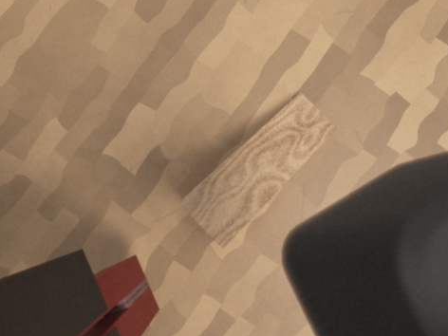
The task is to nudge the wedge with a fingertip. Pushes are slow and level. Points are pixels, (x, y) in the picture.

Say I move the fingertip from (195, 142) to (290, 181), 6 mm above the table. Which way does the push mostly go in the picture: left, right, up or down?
right

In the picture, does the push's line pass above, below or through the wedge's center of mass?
Above it

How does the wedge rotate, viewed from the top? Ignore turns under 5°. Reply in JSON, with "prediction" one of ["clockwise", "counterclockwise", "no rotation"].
{"prediction": "clockwise"}
